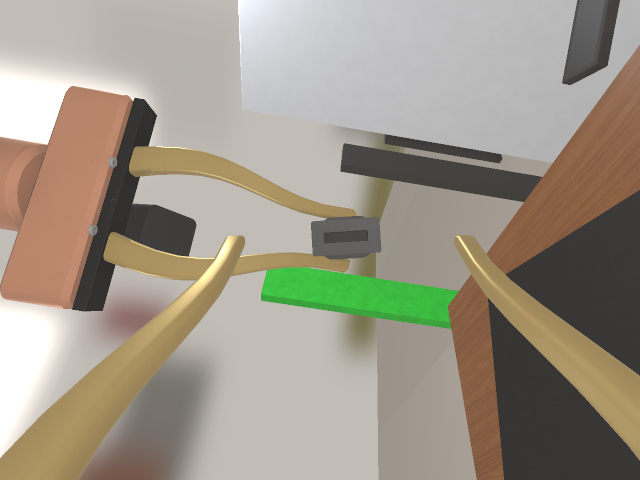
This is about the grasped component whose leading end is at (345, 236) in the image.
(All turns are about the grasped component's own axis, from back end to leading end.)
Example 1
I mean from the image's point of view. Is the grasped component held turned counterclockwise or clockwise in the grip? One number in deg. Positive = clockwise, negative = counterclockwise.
-11.9
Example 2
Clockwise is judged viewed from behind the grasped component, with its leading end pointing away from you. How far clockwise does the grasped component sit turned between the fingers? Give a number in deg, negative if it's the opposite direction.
11.9
